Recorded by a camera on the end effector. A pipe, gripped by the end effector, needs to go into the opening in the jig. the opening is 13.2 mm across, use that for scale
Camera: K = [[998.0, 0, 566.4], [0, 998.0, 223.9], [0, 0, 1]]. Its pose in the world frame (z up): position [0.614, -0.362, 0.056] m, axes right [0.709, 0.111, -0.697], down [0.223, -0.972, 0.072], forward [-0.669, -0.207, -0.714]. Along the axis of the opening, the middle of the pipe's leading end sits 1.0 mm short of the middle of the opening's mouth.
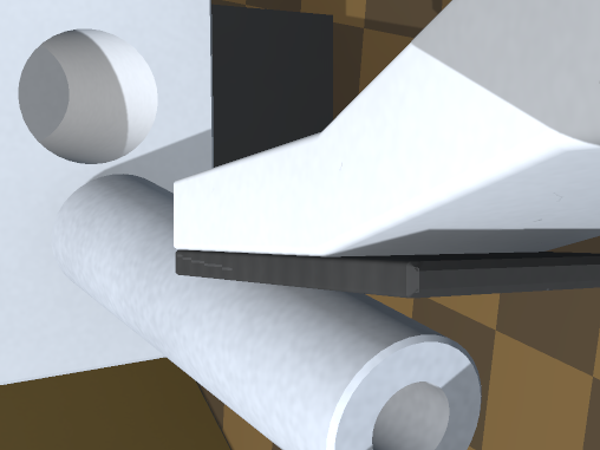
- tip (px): (117, 234)
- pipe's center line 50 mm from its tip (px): (407, 423)
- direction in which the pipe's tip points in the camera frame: [-0.69, -0.24, 0.68]
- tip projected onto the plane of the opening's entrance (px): (113, 233)

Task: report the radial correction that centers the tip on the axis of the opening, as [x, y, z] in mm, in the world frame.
[-1.5, 13.5, 1.8]

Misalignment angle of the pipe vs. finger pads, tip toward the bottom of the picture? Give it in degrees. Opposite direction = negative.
-14

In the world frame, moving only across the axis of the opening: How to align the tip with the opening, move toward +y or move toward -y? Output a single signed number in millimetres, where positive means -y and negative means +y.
-13

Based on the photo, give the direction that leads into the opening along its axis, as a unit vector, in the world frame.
[-0.99, -0.11, 0.00]

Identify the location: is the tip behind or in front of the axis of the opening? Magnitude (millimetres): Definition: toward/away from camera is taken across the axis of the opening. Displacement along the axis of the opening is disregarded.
behind, 5 mm

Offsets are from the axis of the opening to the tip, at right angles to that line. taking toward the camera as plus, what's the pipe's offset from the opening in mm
-5 mm
